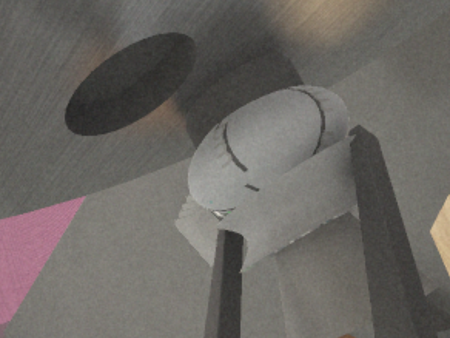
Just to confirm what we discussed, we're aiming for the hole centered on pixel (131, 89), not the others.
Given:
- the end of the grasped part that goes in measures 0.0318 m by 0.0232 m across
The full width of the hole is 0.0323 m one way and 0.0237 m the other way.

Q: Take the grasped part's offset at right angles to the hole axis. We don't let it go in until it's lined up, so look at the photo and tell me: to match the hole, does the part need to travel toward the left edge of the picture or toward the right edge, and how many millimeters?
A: Toward the left edge, 18.5 mm
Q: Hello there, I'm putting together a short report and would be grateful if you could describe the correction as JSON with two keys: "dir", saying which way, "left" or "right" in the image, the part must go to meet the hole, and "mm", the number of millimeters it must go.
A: {"dir": "left", "mm": 18.5}
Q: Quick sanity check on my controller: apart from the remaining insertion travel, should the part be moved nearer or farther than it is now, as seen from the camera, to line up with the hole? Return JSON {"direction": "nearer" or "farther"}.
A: {"direction": "nearer"}
